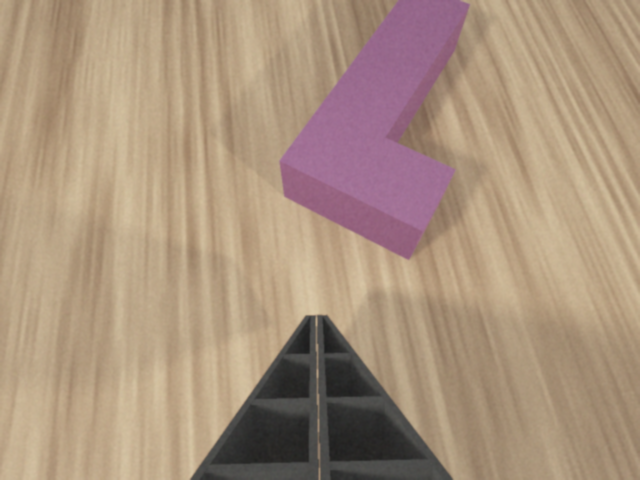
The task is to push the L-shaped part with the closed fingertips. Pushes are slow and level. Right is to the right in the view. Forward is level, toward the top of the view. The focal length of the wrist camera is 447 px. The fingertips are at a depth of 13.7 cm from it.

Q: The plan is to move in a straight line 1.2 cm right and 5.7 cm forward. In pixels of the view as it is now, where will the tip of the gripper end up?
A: [349, 180]

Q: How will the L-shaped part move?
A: It slides along with almost no turn.
